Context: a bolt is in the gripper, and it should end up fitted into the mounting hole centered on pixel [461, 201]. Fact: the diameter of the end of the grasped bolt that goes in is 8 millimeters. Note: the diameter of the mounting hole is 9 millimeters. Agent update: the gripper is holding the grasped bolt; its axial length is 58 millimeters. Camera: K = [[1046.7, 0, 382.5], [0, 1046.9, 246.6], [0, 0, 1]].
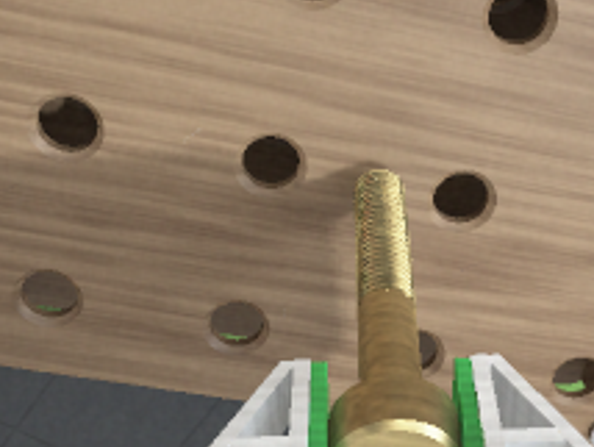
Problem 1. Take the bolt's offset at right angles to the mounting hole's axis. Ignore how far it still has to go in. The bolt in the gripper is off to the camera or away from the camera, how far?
To the camera, 7 mm.

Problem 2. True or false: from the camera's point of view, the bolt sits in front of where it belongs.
True

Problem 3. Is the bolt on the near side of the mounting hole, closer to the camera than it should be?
Yes

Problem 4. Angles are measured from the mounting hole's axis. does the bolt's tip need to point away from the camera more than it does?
yes

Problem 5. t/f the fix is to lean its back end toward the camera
true

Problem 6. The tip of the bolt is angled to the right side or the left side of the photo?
It is angled to the right side.

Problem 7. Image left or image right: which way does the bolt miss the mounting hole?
Image left

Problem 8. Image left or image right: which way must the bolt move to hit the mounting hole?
Image right
